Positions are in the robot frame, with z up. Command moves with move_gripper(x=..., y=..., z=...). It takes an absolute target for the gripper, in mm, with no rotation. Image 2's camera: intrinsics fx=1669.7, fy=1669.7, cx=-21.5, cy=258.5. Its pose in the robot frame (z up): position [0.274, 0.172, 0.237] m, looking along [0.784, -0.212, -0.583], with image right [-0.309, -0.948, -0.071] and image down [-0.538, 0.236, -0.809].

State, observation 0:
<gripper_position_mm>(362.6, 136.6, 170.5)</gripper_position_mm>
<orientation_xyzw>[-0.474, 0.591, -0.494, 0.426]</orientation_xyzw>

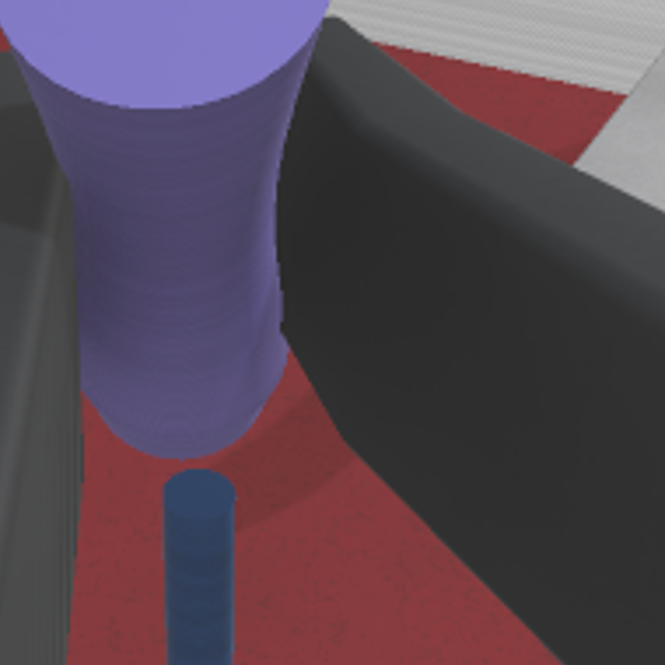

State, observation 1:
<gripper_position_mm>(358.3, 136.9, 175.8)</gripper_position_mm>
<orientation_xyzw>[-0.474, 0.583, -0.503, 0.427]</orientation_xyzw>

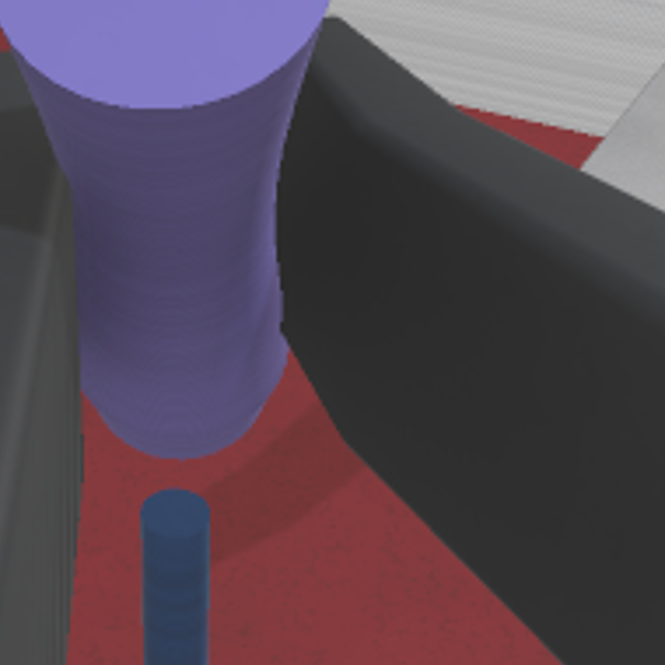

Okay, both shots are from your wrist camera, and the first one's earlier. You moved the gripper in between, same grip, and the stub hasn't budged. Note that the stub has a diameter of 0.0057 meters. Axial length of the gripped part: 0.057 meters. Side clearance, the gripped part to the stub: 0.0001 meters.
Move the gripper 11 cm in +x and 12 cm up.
move_gripper(x=468.3, y=136.9, z=295.8)
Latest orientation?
[-0.474, 0.583, -0.503, 0.427]
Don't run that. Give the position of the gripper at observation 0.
(362.6, 136.6, 170.5)
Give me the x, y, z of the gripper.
(358.3, 136.9, 175.8)
